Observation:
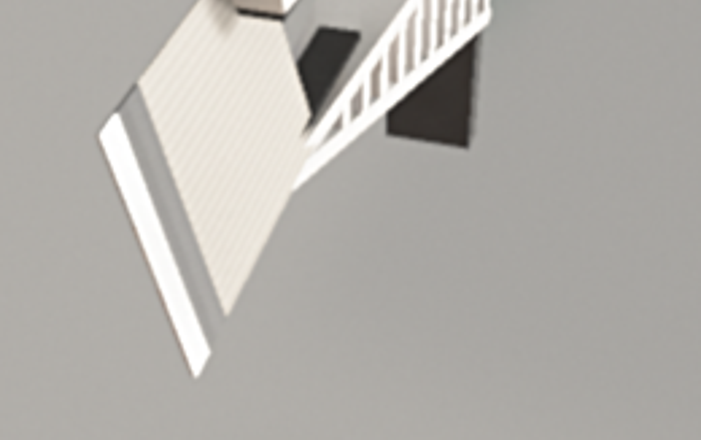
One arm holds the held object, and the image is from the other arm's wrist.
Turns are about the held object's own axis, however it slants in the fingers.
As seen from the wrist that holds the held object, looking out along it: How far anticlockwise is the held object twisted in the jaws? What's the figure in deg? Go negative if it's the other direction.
-17
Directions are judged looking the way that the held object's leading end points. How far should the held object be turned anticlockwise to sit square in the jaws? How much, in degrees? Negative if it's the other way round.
17
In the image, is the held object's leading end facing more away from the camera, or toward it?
toward
